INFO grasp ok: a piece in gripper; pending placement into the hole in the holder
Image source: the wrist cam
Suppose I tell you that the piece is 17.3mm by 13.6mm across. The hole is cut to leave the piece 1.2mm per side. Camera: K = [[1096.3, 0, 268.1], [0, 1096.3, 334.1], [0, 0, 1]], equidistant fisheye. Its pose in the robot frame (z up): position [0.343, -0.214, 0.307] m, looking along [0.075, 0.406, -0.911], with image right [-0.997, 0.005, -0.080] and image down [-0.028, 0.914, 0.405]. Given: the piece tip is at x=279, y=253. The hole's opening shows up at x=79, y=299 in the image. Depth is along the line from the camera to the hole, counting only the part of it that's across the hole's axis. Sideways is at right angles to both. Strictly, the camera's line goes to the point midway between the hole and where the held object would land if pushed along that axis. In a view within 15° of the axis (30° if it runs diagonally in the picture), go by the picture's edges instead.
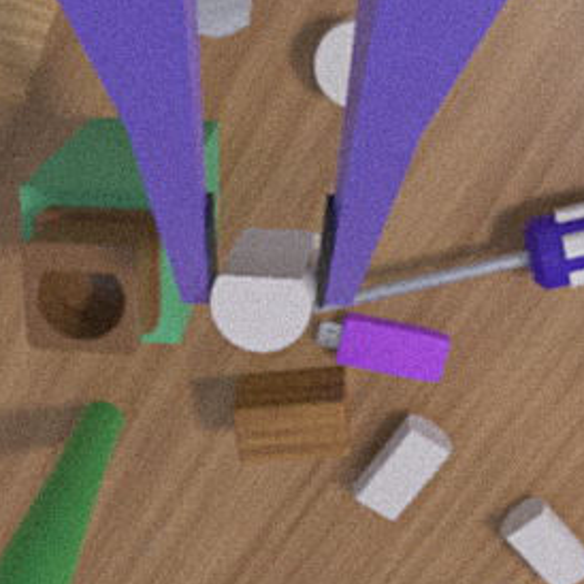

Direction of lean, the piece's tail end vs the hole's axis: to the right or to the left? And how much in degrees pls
3° left
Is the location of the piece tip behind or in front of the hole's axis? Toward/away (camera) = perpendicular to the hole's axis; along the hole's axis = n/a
In front
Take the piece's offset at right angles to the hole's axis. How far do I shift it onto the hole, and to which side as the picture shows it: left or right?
34 mm to the left
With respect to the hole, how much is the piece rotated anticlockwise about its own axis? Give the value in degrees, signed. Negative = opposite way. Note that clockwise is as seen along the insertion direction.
1
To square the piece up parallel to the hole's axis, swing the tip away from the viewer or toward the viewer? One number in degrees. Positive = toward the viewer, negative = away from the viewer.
1
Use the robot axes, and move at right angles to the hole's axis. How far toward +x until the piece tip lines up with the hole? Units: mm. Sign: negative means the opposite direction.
44
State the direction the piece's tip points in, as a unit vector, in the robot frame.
[-0.04, 0.04, -1.00]
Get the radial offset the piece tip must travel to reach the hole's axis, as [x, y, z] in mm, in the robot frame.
[44.1, 14.7, 0.0]
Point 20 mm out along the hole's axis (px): x=55, y=337
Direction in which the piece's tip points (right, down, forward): [0.12, -0.36, 0.92]
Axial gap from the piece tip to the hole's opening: 9 mm
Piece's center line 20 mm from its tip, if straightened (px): x=272, y=290
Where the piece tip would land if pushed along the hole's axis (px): x=282, y=238
